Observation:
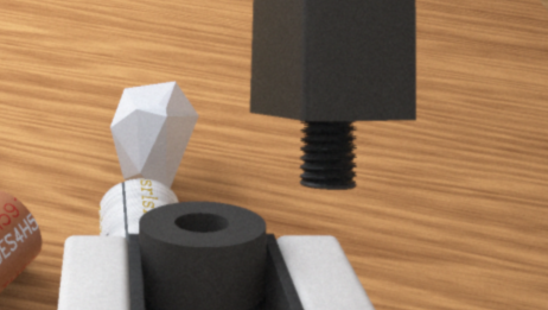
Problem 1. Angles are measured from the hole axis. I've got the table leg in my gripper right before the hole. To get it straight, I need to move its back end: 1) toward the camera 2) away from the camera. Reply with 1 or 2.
1

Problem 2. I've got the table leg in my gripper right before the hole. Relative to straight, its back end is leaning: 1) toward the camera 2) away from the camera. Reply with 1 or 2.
2

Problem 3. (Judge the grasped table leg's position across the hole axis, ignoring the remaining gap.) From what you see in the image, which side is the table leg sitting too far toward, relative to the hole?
The right

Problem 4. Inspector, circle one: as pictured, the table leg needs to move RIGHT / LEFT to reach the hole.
Left

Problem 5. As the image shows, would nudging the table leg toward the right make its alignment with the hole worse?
Yes

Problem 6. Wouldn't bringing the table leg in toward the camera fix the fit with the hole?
No

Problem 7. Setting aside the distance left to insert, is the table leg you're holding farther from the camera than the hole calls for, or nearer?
Nearer

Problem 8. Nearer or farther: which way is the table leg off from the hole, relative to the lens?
Nearer
